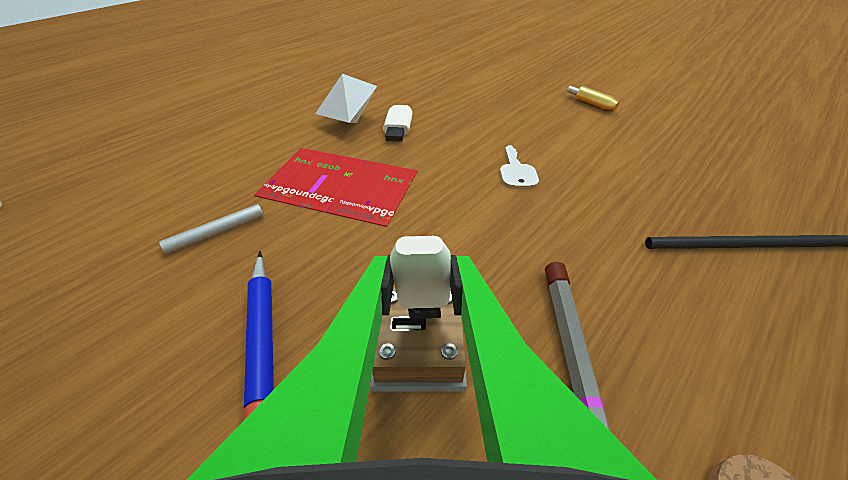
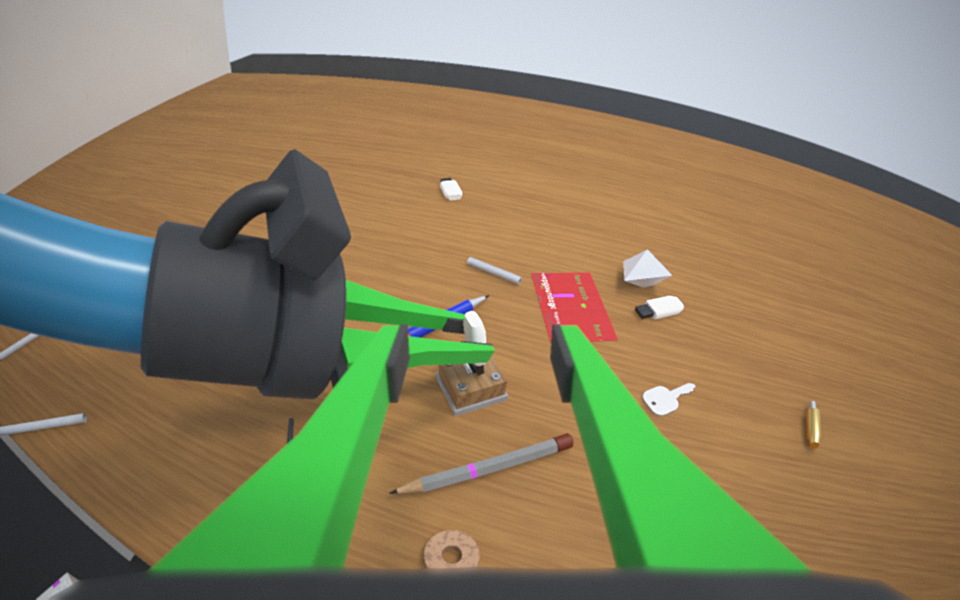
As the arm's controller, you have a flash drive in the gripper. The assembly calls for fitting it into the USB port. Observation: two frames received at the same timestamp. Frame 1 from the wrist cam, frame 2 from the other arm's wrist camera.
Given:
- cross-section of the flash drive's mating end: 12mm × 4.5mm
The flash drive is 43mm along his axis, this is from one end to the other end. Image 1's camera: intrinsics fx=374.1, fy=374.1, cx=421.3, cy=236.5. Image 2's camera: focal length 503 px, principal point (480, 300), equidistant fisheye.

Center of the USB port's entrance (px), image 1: (408, 323)
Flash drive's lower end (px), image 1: (425, 313)
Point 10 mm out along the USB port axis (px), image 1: (407, 309)
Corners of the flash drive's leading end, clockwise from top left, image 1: (409, 308), (440, 307), (440, 318), (409, 319)
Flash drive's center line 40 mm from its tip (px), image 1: (419, 250)
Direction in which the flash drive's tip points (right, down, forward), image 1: [0.05, 0.63, 0.78]
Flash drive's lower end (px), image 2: (477, 368)
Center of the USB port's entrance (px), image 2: (469, 366)
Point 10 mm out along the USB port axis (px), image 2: (470, 355)
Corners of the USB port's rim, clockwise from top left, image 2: (462, 360), (469, 358), (477, 371), (470, 374)
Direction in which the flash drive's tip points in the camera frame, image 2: [0.05, 0.77, 0.64]
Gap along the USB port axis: 3.1 mm
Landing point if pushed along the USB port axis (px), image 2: (477, 371)
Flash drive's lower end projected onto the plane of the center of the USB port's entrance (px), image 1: (424, 317)
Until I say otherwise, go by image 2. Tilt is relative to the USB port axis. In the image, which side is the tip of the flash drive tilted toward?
Right
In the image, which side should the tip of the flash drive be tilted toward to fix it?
Left
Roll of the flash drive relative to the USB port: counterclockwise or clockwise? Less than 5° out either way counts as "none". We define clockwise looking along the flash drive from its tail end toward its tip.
none
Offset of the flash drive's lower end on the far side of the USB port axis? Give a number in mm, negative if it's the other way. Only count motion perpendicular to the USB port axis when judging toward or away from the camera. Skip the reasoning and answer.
-4.6
